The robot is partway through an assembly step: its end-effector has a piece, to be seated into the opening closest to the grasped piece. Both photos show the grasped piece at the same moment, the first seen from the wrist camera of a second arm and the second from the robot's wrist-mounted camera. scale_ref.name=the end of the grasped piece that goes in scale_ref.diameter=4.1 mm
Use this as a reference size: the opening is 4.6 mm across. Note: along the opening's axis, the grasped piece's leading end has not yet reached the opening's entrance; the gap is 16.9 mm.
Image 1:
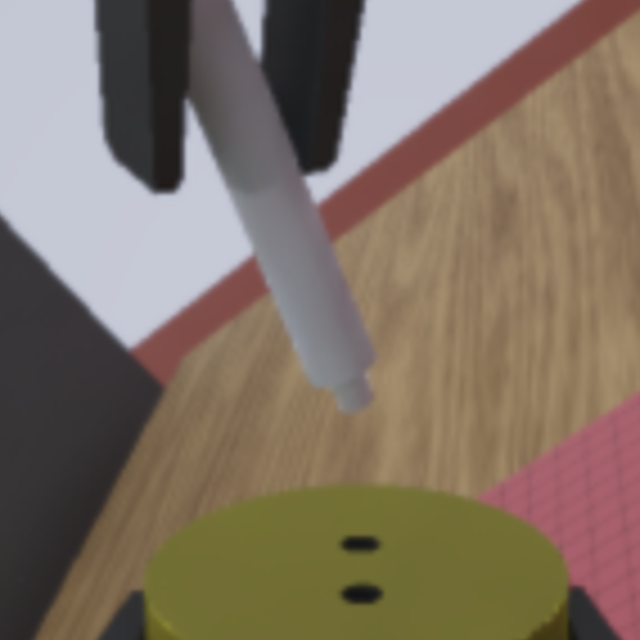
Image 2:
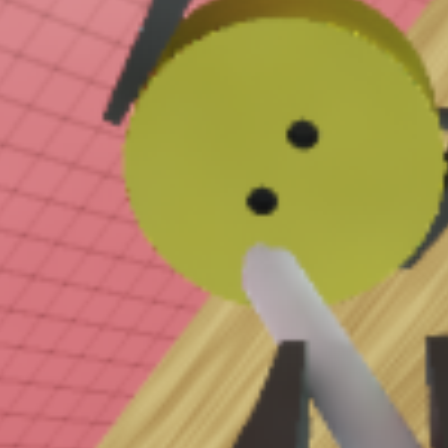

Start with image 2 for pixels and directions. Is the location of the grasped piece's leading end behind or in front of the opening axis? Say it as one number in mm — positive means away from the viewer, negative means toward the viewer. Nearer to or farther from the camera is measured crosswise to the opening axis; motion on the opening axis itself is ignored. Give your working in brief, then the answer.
Image 2: leading end at (258, 257), opening at (262, 201)
Image 1: leading end at (357, 402), opening at (360, 544)
Let g be the gap along the axis, d the offset away from image 2's camera, and s the offset to the right in image 2
s ≈ 0.2 mm
In image 2 it looks 7.5 mm out along the axis: 0.43 g + 0.9 d = 7.5
In image 1 it looks 15.3 mm out along the axis: 0.9 g + 0.4 d - 0.17 s = 15.3
Solving: g = 16.9 mm, d = 0.2 mm
Answer: +0.2
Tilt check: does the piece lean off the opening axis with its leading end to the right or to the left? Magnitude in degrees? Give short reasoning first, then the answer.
Leading end at (258, 257)
30 mm back along its center line: (338, 381)
If it were straight, that would be at (246, 378)
The difference has a component of 92.8 px to the right
At about 8.62 px/mm, that's 92.8 / 8.62 = 10.8 mm
Its back end leans asin(10.8 / 30) = 21° that way, so its leading end points to the left
Answer: Left, 21°
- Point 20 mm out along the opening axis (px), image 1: (359, 376)
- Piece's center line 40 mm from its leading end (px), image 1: (214, 60)
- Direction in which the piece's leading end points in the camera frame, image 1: [0.34, 0.84, 0.43]
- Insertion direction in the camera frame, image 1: [0.00, 0.94, 0.33]
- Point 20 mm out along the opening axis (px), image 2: (255, 266)
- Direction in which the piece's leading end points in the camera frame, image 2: [-0.39, -0.45, 0.80]
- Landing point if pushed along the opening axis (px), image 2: (263, 202)
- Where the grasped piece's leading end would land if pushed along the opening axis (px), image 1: (358, 543)
